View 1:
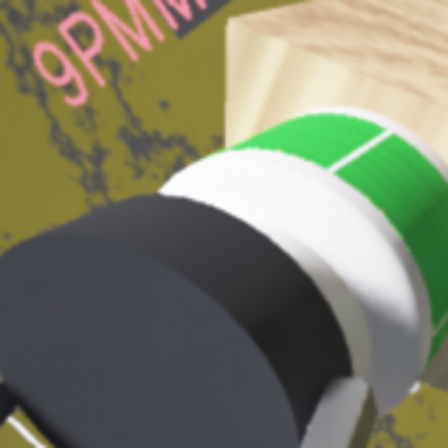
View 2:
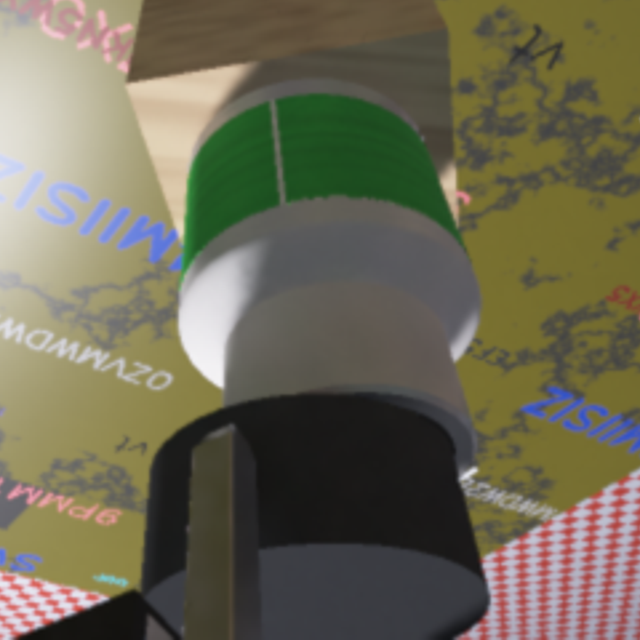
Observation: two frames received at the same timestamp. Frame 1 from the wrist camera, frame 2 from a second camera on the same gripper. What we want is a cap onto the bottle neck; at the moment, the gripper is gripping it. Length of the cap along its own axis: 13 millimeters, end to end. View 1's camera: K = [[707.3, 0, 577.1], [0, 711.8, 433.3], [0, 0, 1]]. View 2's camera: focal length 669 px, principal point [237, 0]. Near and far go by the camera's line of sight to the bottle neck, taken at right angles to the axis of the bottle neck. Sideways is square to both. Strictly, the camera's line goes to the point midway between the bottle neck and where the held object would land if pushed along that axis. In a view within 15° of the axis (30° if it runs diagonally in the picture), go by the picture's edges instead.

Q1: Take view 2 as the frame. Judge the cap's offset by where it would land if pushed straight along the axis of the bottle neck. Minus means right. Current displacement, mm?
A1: 5.7 mm

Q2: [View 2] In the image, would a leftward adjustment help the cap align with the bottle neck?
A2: No
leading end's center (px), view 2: [301, 472]
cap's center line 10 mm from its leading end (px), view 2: [310, 582]

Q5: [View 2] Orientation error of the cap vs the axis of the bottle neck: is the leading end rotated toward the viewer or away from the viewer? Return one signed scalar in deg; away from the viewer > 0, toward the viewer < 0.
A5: -2.4

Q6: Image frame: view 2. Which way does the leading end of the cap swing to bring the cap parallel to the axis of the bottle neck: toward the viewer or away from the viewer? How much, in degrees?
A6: 2.4° away

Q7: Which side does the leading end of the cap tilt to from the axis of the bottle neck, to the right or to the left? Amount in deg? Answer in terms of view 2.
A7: 0.4° right
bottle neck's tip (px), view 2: [350, 462]
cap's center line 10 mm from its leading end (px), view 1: [159, 385]
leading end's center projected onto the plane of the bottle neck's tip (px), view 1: [221, 338]
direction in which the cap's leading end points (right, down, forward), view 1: [0.21, -0.56, 0.80]
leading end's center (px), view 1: [217, 342]
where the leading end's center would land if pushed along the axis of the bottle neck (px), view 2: [300, 464]
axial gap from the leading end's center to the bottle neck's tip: 0.8 mm
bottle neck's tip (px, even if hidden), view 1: [212, 373]
